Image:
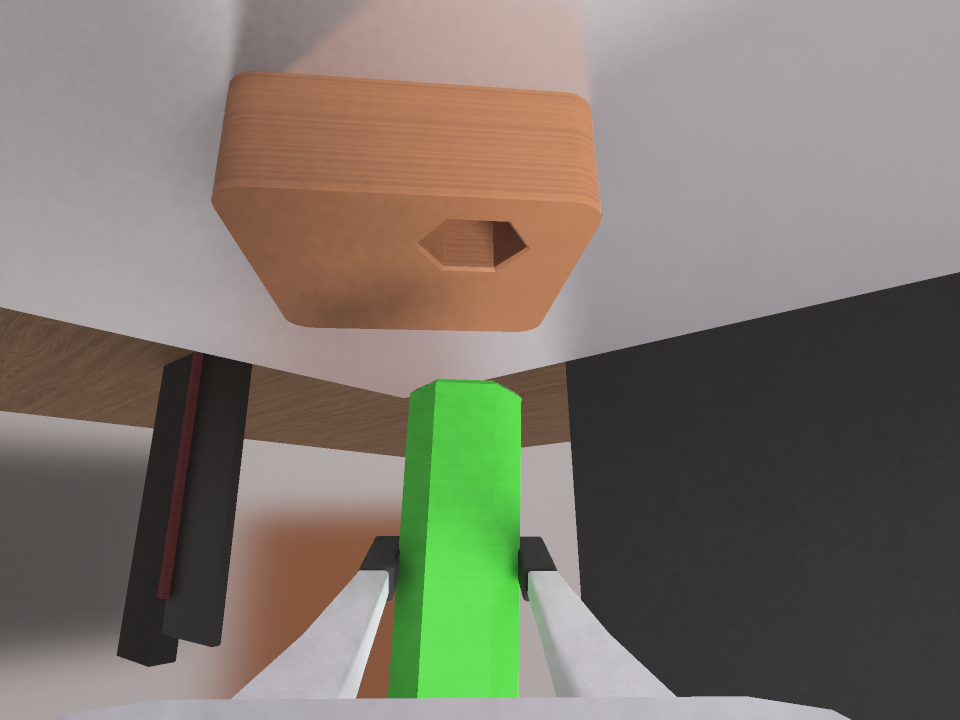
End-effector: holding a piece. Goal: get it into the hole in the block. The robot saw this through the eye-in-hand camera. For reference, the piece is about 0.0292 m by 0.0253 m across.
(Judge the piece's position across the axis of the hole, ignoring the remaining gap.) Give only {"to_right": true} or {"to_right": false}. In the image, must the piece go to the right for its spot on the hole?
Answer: {"to_right": true}
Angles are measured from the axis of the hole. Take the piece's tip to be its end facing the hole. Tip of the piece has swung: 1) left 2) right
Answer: 2
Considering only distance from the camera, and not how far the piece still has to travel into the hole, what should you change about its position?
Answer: Move it closer to the camera
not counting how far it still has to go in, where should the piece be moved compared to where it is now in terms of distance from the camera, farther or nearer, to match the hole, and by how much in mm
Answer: nearer, 4.3 mm
